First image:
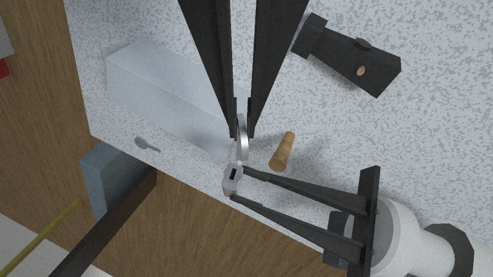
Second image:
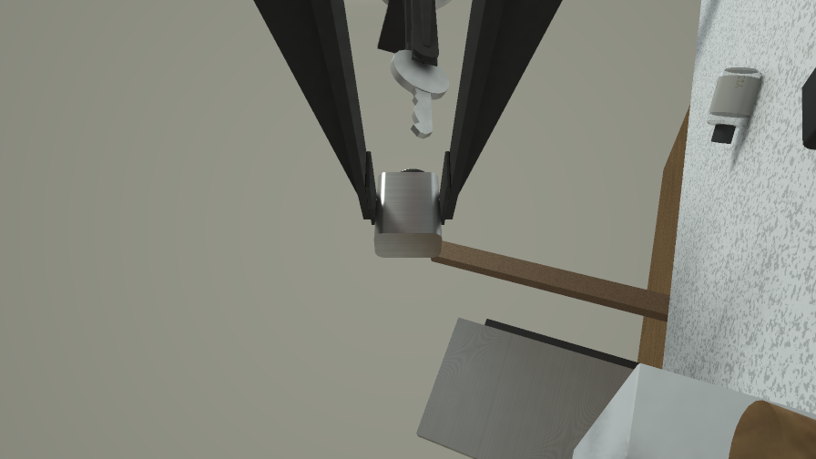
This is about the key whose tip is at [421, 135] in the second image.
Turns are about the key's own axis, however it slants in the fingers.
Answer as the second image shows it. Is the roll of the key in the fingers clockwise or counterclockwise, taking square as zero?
clockwise

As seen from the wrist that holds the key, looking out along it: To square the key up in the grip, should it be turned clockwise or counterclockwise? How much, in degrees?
clockwise, 9°

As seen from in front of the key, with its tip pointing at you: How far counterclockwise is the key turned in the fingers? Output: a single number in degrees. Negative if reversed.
-9
